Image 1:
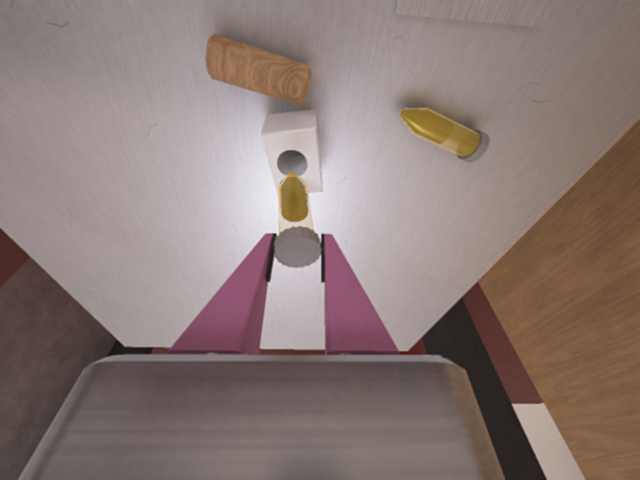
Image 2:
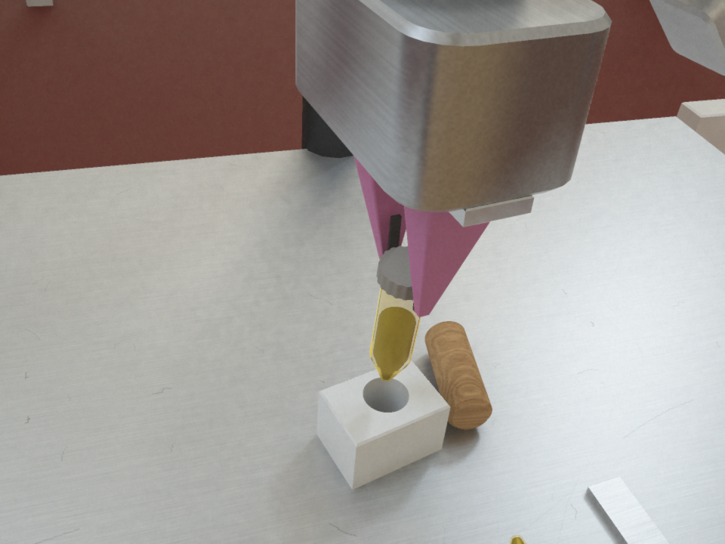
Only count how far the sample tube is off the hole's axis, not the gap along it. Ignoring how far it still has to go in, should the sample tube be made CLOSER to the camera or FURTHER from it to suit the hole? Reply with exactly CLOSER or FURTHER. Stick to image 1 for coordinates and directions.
CLOSER

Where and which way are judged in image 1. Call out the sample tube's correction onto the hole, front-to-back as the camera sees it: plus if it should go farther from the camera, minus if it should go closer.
-1.1 mm

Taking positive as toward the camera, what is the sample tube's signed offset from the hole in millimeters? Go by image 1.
-1.1 mm

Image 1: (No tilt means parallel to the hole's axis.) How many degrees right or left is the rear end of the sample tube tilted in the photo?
5° right.

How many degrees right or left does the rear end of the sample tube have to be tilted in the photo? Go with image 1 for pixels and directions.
5° left.
